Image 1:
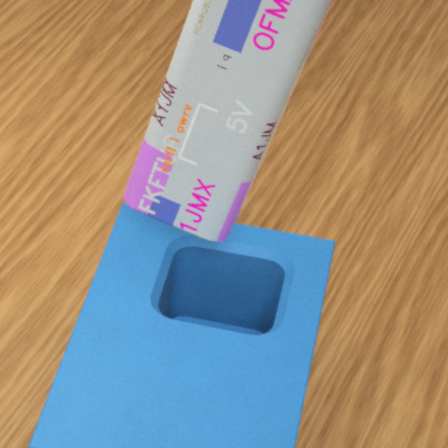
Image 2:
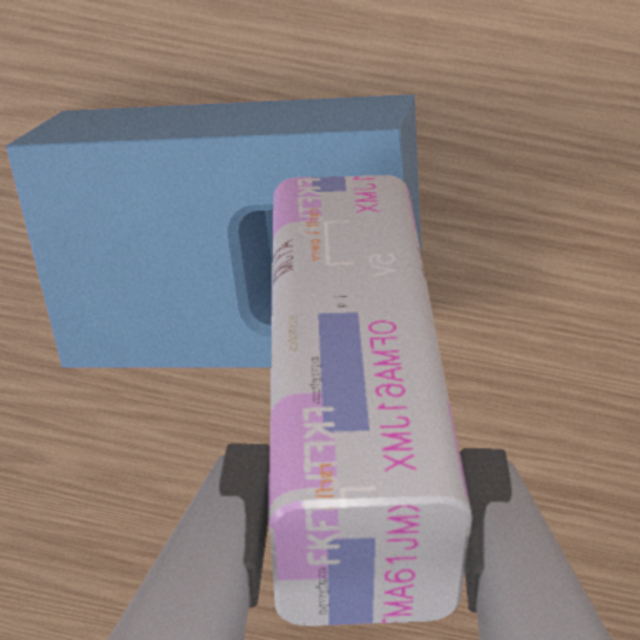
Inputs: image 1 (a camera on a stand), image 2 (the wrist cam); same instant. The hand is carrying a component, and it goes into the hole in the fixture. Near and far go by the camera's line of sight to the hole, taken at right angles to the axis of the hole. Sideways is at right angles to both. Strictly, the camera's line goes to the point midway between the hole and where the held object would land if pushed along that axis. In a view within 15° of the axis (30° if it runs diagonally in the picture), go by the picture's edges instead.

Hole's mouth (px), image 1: [223, 283]
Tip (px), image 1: [183, 202]
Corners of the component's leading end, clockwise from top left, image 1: [149, 162], [242, 201], [219, 246], [120, 204]
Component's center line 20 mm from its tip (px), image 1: [213, 125]
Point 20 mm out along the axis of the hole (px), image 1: [233, 214]
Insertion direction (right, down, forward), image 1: [0.02, 0.67, 0.74]
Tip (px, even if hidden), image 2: [341, 234]
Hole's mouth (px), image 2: [302, 272]
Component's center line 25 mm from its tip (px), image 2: [348, 312]
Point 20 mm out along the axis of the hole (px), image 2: [282, 313]
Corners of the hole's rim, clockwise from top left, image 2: [233, 214], [359, 210], [368, 328], [249, 329]
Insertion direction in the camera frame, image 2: [0.15, -0.50, 0.85]
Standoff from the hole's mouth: 11.7 mm
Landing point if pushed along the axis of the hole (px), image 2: [350, 213]
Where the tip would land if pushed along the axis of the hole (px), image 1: [178, 242]
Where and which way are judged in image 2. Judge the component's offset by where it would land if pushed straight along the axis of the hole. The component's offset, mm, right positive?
3.8 mm
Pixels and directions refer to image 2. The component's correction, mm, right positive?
-3.8 mm
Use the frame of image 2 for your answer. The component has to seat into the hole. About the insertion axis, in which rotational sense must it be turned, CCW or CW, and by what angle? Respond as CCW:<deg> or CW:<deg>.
CCW:5
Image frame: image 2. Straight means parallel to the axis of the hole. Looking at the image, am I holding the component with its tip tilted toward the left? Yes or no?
Yes
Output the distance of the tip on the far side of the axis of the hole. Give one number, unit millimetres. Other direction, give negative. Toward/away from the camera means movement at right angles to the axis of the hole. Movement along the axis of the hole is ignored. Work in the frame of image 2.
-16.5
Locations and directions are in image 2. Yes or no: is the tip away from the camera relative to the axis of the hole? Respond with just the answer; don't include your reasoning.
No
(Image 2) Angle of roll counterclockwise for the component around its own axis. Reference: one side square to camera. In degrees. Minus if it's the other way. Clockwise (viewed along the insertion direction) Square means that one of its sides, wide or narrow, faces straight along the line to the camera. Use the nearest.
-4
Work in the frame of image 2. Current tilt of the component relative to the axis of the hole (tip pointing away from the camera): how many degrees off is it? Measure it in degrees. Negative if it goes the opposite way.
-6
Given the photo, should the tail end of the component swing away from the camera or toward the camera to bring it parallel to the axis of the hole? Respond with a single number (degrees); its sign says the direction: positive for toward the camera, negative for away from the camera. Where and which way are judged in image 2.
6
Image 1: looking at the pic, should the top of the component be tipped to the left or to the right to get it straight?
left
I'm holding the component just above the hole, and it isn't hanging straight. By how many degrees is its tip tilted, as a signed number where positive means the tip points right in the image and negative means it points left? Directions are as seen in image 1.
-13°
